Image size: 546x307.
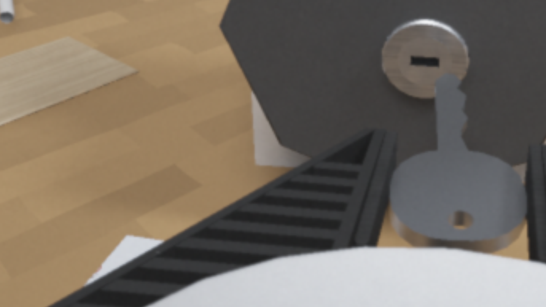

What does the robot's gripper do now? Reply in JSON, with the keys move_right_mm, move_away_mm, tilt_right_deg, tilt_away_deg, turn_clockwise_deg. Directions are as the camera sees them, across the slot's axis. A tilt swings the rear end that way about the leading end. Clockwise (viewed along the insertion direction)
{"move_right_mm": -5.6, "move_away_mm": 1.4, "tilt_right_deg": -4, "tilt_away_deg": -2, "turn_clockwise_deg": 0}

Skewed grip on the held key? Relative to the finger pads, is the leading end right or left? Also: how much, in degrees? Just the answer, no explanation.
Left, 6°
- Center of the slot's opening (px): (424, 61)
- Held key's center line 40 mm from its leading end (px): (458, 205)
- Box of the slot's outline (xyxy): [410, 55, 439, 67]
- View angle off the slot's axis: 27°
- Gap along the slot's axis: 9.3 mm
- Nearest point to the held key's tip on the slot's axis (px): (422, 81)
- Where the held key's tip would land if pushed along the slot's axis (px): (450, 58)
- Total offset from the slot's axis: 5.7 mm
